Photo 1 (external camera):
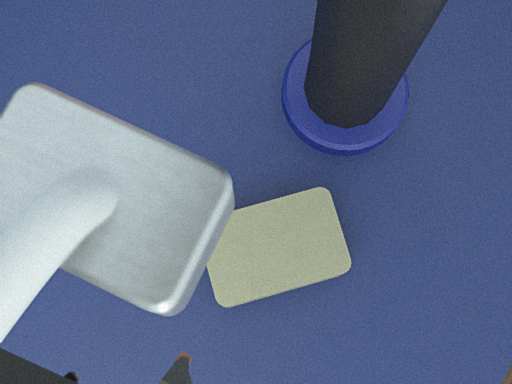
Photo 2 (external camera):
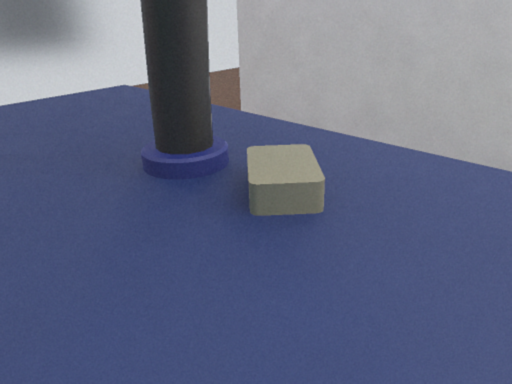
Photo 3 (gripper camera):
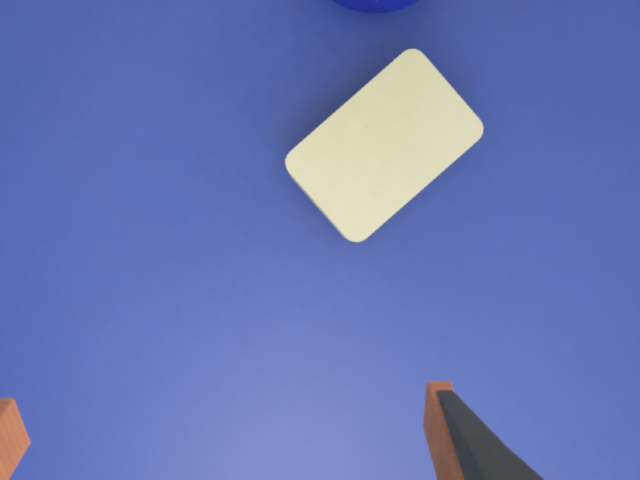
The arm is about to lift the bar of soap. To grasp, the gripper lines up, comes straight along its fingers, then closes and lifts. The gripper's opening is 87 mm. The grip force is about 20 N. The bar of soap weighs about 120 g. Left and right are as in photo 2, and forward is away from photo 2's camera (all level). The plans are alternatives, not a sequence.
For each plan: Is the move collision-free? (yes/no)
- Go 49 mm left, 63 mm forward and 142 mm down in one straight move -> yes
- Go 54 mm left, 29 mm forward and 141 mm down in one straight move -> yes
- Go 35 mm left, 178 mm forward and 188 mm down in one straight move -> no
